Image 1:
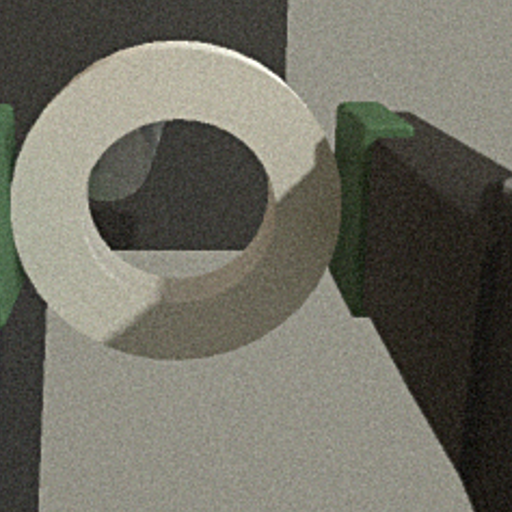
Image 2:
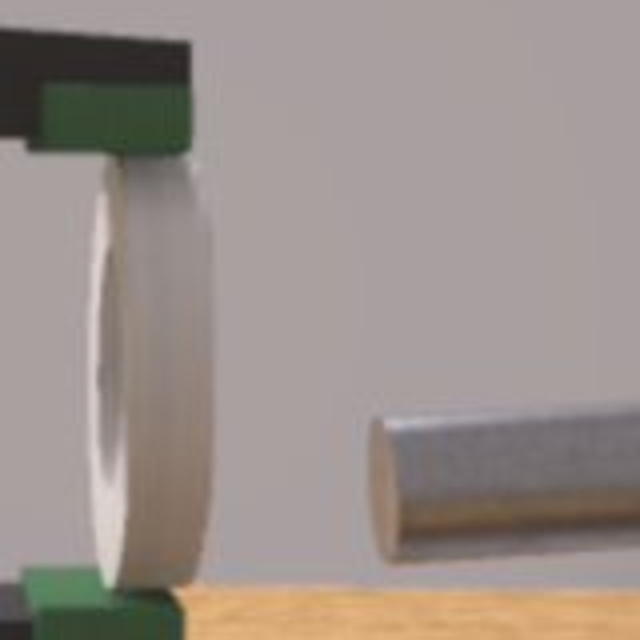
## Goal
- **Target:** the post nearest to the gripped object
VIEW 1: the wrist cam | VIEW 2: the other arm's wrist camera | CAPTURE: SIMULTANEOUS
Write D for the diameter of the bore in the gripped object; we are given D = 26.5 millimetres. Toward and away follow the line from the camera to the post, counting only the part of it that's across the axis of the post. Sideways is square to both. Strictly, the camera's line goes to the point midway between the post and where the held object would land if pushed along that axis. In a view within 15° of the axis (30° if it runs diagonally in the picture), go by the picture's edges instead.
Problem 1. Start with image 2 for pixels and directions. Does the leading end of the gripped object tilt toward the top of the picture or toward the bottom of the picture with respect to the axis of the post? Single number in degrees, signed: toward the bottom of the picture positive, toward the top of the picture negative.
+3.6

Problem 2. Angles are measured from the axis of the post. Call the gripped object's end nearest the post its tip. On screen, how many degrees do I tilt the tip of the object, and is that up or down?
3.6°, up

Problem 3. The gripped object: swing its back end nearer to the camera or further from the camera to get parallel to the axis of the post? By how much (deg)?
further, 0.5 degrees

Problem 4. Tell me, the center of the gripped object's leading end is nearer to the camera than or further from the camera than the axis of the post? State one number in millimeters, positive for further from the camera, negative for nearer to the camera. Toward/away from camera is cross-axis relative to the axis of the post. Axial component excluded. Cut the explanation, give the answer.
-1.7

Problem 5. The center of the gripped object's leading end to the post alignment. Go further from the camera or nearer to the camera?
further
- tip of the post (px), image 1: [104, 157]
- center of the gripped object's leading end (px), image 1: [178, 195]
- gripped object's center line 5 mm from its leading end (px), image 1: [179, 206]
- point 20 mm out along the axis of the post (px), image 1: [84, 194]
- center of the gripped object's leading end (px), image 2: [187, 371]
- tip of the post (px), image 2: [382, 490]
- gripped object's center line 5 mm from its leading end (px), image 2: [139, 371]
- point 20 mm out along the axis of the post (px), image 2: [193, 502]
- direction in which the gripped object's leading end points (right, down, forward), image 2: [0.99, 0.01, 0.10]
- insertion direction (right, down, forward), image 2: [0.99, -0.06, 0.10]
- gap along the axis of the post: 20.0 mm
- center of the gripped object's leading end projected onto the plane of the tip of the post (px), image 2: [376, 360]
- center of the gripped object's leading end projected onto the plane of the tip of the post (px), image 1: [185, 158]

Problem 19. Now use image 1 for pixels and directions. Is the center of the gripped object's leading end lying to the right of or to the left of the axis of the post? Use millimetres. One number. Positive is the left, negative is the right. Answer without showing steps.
-12.9

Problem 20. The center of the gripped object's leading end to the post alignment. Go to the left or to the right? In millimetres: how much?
left, 12.9 mm
